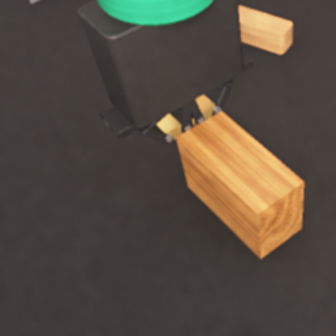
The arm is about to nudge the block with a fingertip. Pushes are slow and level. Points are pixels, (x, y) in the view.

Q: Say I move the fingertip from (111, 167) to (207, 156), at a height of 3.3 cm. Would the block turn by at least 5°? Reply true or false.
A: true
